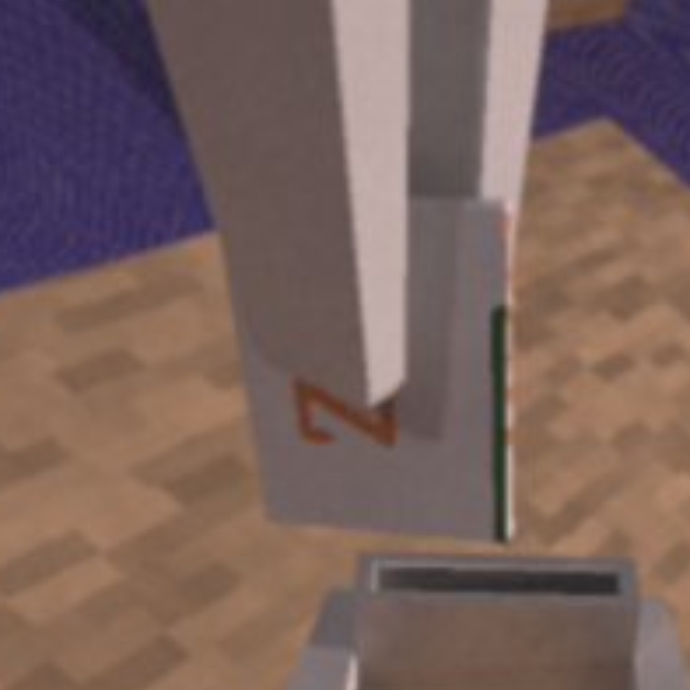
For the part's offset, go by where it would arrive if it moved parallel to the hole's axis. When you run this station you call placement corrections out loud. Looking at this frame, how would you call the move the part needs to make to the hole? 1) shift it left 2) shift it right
2
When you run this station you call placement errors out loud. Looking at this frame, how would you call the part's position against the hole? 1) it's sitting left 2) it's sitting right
1
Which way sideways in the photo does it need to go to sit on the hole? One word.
right
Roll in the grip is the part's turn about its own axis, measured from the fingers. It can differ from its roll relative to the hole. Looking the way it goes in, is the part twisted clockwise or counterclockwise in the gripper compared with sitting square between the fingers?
It's twisted counterclockwise in the gripper.
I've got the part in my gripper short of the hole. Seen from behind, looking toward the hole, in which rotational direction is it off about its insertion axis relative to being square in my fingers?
Counter-clockwise
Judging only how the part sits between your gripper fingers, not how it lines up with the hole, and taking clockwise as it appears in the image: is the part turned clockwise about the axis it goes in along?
No
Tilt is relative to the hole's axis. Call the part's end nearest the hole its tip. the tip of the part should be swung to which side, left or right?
left
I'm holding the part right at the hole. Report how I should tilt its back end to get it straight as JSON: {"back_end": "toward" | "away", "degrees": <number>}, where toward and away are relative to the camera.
{"back_end": "toward", "degrees": 3}
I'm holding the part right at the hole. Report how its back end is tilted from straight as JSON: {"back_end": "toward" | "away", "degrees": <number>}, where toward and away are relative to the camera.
{"back_end": "away", "degrees": 3}
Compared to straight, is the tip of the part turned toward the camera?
Yes
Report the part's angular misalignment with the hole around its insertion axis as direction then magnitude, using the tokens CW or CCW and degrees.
CW 10
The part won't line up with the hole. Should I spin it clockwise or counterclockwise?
Spin it 10° counterclockwise.
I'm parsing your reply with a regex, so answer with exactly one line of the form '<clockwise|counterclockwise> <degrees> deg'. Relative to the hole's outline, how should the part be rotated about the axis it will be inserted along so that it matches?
counterclockwise 10 deg
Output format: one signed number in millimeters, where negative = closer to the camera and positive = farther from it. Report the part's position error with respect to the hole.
-4.1
